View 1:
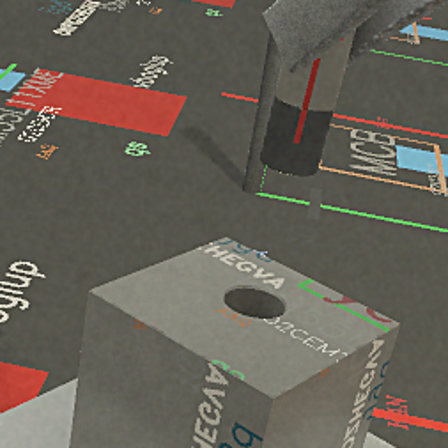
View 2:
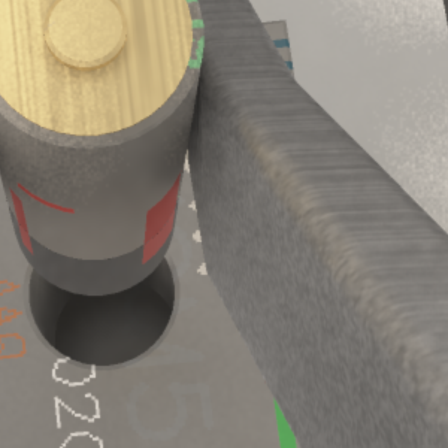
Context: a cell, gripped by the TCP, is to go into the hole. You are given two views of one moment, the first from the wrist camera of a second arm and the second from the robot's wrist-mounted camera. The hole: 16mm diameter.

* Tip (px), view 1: [288, 165]
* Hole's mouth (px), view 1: [254, 301]
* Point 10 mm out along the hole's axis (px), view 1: [262, 267]
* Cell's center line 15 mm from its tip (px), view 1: [303, 104]
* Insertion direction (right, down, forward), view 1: [-0.13, 0.85, 0.51]
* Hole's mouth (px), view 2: [100, 291]
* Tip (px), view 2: [93, 216]
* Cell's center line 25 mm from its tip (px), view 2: [90, 141]
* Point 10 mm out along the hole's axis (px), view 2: [95, 274]
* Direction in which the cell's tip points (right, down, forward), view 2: [0.10, 0.32, 0.94]
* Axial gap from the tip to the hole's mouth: 37.1 mm
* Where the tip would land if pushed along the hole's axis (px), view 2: [115, 290]
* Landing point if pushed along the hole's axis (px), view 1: [258, 299]
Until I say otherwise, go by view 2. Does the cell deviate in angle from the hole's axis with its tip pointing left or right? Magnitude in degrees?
3 degrees left
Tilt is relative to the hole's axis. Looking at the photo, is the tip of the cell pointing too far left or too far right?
It's pointing too far left.
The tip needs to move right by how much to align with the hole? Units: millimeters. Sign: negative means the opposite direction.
-1.5
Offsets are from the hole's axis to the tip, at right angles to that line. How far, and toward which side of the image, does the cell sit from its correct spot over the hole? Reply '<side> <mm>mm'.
right 1.5mm
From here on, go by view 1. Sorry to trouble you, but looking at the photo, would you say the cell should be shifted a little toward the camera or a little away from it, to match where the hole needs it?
toward
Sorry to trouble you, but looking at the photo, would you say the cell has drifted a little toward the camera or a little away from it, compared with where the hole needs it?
away
